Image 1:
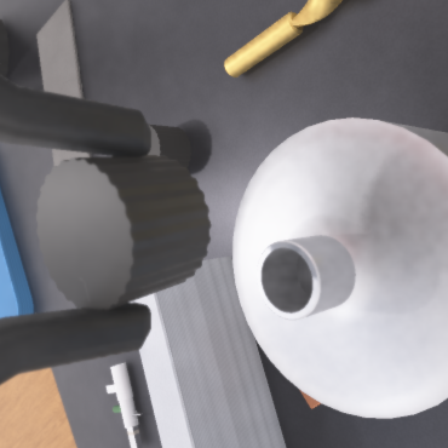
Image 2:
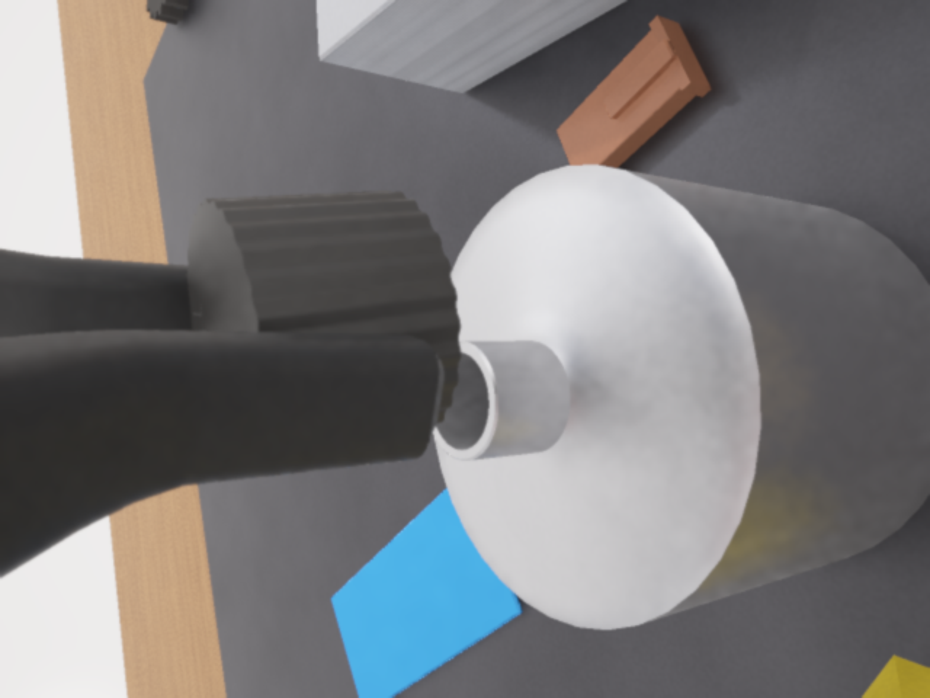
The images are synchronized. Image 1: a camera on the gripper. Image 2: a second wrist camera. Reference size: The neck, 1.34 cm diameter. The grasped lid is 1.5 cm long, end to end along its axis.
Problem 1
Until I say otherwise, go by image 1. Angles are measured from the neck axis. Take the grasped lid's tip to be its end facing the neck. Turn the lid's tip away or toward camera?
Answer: toward

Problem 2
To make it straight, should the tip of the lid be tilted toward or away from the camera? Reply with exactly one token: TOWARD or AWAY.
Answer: TOWARD
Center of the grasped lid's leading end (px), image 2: [398, 314]
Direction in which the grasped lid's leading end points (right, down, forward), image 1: [0.61, -0.15, 0.78]
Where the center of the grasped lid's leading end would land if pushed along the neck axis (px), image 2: [540, 317]
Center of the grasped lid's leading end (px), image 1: [159, 221]
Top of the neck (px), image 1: [285, 280]

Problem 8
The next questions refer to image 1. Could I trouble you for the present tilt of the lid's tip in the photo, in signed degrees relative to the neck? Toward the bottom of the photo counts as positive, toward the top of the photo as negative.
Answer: -6°

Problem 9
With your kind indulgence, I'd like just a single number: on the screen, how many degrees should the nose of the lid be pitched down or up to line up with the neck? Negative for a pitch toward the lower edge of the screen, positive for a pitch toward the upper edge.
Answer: -6°
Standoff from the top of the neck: 16.3 mm
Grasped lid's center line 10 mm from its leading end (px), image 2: [285, 329]
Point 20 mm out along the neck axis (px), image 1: [193, 302]
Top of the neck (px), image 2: [458, 400]
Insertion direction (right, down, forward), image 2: [0.80, -0.01, 0.60]
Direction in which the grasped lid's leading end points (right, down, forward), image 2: [0.86, -0.14, 0.50]
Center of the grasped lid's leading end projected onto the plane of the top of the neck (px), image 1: [232, 215]

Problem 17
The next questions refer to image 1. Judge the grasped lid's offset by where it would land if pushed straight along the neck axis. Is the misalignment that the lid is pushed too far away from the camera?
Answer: Yes

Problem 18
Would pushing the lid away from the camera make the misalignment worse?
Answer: Yes

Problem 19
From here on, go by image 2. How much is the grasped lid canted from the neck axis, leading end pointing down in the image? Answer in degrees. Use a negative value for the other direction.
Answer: -7

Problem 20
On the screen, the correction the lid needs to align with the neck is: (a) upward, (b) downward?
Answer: (b) downward

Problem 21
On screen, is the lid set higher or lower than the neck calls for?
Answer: higher
